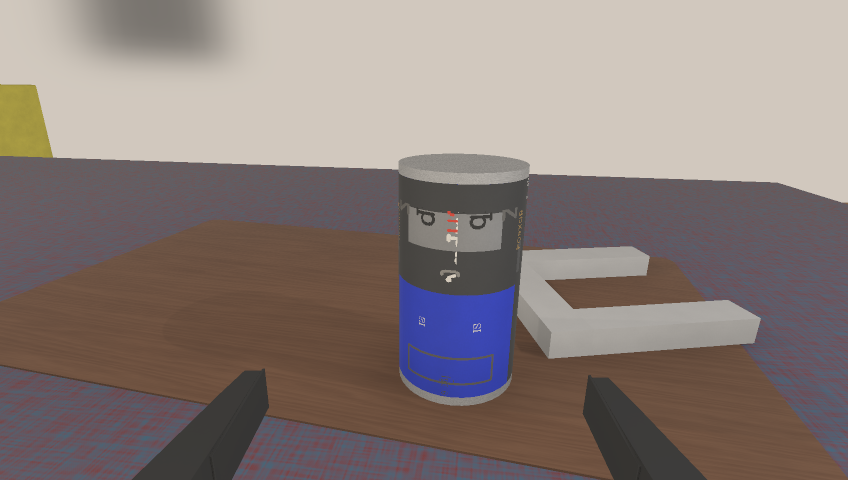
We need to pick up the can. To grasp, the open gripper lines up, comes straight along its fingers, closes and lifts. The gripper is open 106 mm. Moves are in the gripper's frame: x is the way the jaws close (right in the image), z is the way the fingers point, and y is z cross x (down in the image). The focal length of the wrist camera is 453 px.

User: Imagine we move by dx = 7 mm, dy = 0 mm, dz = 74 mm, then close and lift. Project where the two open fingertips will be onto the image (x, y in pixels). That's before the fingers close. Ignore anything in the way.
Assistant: (333, 294) and (550, 298)

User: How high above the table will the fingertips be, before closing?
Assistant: 61 mm

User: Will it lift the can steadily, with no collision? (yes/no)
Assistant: no

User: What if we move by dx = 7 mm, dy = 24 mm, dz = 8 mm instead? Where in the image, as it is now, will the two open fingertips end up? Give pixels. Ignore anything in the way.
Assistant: (299, 430) and (589, 436)

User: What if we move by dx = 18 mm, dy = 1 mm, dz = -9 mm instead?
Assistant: (316, 409) and (652, 416)

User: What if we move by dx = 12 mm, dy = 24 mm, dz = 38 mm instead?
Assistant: (331, 379) and (578, 384)

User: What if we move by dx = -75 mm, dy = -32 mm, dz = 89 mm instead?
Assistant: (171, 219) and (383, 223)

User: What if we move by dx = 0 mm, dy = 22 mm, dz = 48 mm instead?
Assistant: (308, 363) and (544, 368)

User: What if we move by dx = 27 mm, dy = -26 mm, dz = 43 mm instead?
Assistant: (363, 268) and (625, 272)

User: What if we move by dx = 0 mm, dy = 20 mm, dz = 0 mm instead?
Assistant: (272, 435) and (578, 442)
